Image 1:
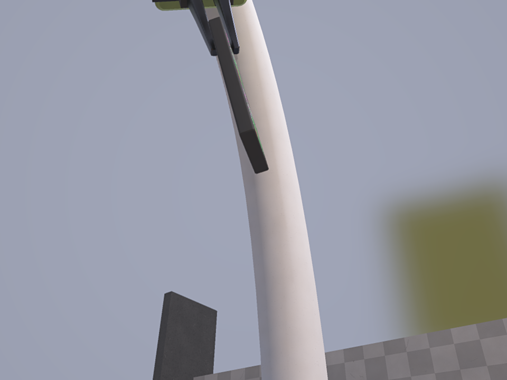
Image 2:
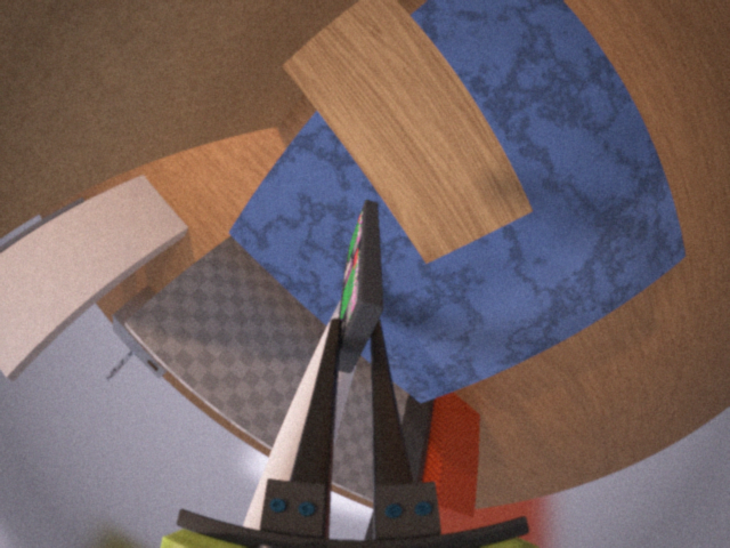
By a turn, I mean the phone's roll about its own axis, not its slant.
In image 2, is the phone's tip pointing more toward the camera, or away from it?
away
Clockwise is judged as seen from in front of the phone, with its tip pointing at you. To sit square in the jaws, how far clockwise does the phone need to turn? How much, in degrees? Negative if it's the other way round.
19
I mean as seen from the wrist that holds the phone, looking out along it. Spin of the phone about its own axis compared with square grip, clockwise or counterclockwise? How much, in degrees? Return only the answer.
19° clockwise
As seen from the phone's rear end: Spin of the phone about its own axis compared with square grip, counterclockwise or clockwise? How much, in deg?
19° clockwise
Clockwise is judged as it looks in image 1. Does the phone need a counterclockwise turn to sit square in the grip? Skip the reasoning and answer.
no
